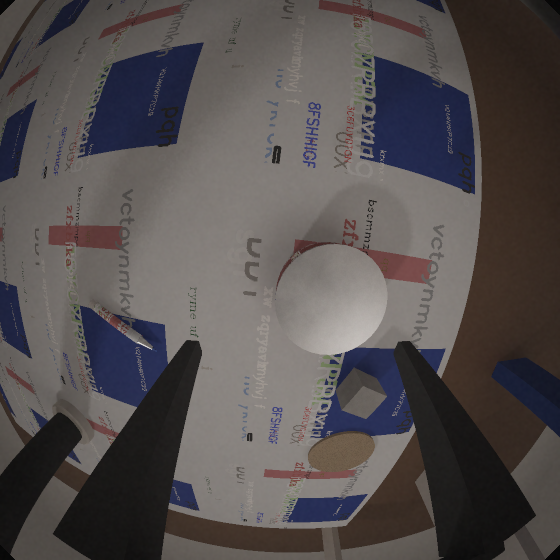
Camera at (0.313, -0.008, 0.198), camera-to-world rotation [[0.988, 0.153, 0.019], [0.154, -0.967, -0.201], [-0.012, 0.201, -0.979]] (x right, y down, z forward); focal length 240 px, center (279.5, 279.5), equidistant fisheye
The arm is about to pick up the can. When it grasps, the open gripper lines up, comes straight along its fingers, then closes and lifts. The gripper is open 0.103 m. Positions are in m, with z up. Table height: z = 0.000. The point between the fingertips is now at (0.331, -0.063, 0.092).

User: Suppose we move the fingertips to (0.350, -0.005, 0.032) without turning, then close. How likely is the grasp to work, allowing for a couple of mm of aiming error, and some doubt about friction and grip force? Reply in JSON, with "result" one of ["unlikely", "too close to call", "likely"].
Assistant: {"result": "unlikely"}

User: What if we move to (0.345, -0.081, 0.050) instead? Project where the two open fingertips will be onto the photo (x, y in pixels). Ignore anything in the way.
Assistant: (238, 345) and (380, 344)

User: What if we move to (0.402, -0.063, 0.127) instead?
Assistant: (352, 410) and (512, 374)

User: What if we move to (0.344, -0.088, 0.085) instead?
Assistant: (224, 381) and (394, 378)

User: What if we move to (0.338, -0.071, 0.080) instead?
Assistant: (218, 351) and (393, 350)
